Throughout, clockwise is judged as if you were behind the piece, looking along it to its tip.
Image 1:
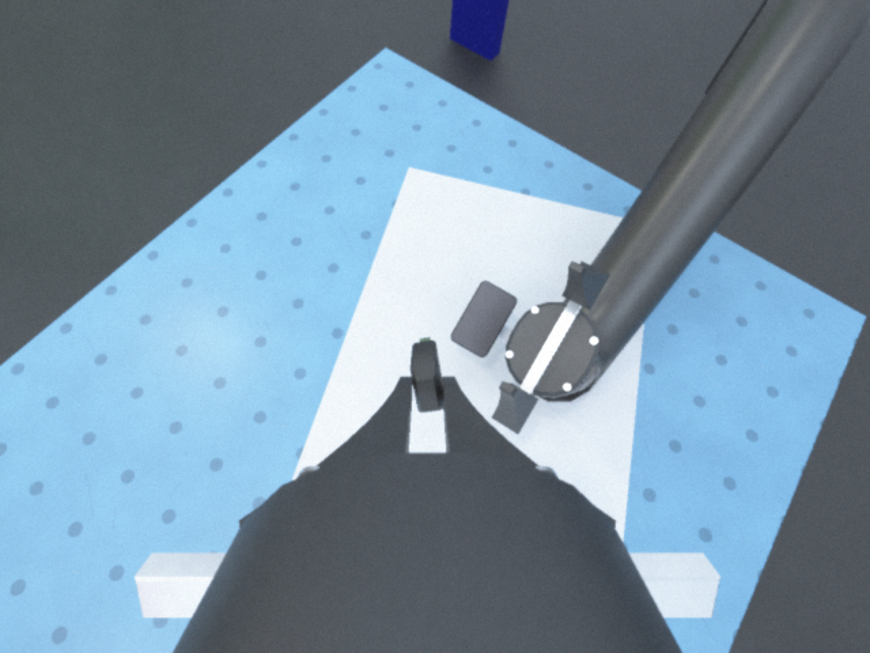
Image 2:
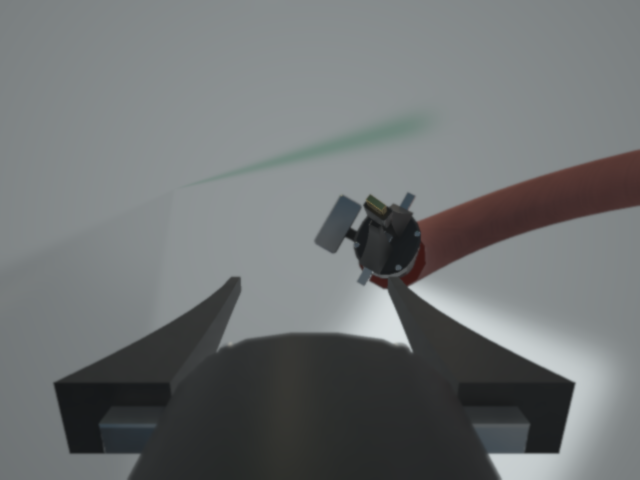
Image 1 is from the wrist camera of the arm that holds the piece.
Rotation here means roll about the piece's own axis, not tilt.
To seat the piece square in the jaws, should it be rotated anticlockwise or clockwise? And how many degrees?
Clockwise, 9 deg

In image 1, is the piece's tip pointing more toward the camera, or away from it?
Away

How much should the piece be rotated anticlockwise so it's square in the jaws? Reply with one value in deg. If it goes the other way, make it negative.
-9

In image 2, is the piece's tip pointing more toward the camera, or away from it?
Toward
